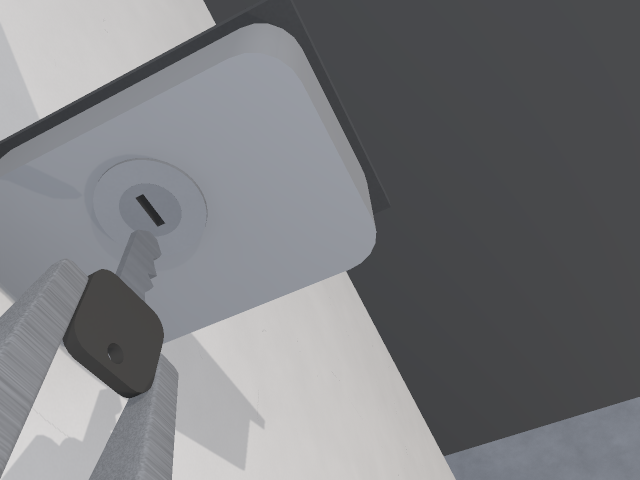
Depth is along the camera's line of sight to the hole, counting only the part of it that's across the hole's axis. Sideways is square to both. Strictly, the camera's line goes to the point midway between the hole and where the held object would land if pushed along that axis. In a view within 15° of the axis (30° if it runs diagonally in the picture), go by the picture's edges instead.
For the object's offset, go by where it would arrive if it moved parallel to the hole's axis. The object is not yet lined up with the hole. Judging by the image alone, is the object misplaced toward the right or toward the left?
Toward the right
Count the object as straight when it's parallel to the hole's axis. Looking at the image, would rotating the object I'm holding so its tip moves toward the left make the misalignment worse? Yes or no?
Yes
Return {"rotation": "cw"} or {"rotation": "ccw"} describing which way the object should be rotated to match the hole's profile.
{"rotation": "cw"}
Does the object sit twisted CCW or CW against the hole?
It sits twisted 4° CCW.
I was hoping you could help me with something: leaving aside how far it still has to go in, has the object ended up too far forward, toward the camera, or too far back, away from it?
back
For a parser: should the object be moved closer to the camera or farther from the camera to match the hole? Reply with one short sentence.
It should be moved closer to the camera.
